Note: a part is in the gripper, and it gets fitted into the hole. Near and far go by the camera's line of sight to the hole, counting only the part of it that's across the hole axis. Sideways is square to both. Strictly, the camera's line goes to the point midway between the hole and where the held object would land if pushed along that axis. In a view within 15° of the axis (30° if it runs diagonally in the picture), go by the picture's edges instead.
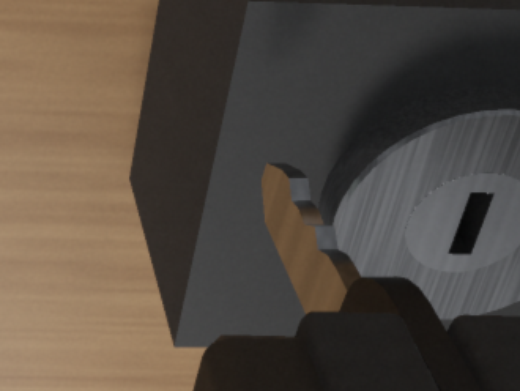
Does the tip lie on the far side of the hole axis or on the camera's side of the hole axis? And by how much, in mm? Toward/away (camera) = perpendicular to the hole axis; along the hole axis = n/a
20.6 mm to the camera's side

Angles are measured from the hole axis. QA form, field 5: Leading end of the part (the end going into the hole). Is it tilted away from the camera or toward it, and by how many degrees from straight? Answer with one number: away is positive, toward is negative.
-5.2°

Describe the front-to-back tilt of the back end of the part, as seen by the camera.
Leaning away from the camera

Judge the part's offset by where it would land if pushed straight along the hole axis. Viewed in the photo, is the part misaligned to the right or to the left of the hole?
Left

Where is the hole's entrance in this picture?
[470, 223]

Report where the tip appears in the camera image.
[272, 171]

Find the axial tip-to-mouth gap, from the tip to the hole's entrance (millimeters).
2.1

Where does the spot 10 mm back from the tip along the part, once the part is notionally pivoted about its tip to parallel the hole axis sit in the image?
[307, 245]

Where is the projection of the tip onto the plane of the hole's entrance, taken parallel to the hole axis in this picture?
[266, 157]
